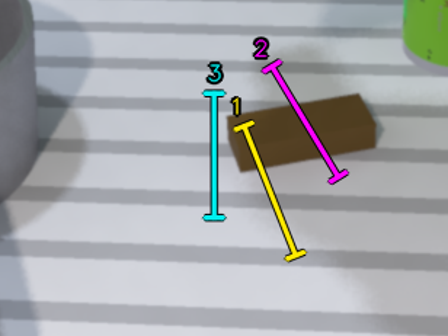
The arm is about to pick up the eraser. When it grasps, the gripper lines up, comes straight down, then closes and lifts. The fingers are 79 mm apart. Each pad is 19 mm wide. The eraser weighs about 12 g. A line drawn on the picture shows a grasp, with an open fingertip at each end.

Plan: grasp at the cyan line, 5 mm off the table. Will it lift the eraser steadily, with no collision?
No.
